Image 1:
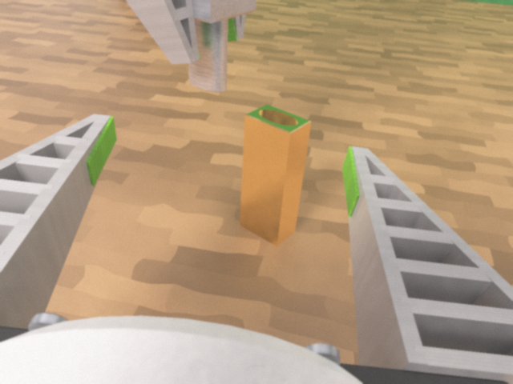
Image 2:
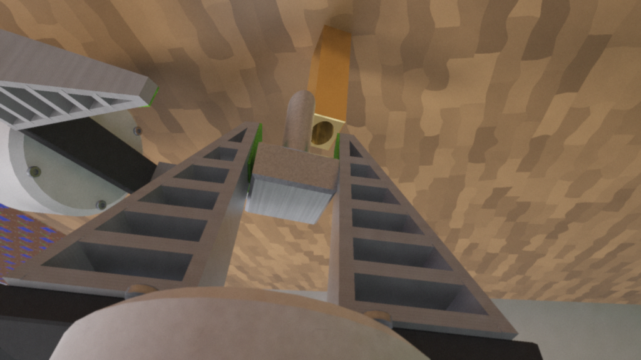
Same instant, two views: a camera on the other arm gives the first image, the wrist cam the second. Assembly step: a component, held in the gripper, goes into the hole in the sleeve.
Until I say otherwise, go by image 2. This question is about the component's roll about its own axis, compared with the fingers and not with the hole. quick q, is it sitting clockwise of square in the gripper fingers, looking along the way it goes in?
yes

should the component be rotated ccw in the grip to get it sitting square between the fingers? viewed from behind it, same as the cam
yes

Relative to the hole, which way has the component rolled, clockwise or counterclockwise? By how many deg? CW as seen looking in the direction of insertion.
2.4 degrees counterclockwise

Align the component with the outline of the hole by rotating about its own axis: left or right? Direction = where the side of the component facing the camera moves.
right

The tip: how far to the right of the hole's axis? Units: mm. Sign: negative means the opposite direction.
-8.6

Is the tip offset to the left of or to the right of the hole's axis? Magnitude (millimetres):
8.6 mm left

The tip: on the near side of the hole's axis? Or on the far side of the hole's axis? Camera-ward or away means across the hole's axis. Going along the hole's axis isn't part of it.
near side

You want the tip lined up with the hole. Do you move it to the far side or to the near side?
far side

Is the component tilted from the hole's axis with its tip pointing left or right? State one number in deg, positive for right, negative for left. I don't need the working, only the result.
-0.1
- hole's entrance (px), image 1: (278,117)
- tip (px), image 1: (207,85)
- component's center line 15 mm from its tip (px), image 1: (207,44)
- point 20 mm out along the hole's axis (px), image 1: (283,64)
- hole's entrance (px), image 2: (321,133)
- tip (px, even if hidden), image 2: (301,105)
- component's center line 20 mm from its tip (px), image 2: (294,153)
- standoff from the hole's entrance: 9.2 mm
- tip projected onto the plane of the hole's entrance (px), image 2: (304,86)
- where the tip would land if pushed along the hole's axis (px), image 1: (207,109)

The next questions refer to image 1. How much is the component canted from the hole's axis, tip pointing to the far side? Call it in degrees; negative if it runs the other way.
-0.1
